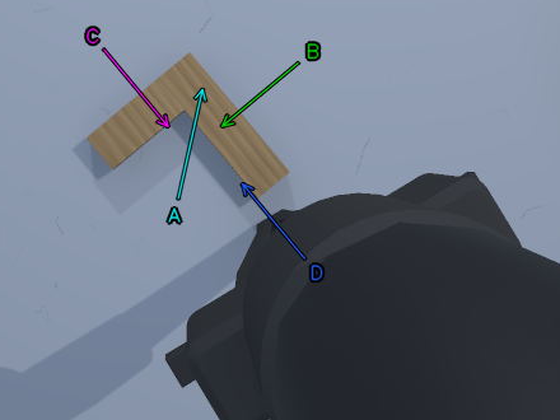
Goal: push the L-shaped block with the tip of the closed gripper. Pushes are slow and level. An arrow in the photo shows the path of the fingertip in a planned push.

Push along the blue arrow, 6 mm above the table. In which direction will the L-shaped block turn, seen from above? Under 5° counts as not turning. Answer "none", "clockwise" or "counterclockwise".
none
